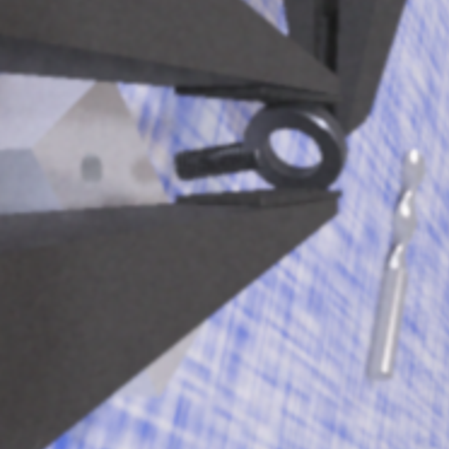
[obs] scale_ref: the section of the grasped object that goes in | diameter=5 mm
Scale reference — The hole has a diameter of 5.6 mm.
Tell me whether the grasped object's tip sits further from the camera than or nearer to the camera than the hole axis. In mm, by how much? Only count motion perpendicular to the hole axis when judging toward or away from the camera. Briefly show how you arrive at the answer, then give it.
Tip at [181, 166], hole at [91, 169]
Gap along the axis ≈ 19.0 mm
Pushed straight in, it lands at [75, 170]
Its miss has a component of 16.3 px nearer to the camera
Scale that way ≈ 3.98 px/mm
Offset = 16.3 / 3.98 = 4.1 mm
Answer: Nearer, 4.1 mm

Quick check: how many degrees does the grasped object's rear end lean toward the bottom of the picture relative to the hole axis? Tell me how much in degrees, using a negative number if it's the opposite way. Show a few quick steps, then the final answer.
Tip at [181, 166]
20 mm back along its center line: [298, 148]
If it were straight, that would be at [299, 161]
The difference has a component of 13.6 px toward the top of the picture
At about 6.62 px/mm, that's 13.6 / 6.62 = 2.1 mm
Its rear end leans asin(2.1 / 20) = 6° that way, so its tip points toward the bottom of the picture
Answer: -6

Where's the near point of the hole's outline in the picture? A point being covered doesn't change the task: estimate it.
[80, 170]

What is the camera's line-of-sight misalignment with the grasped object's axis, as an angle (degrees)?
59 deg
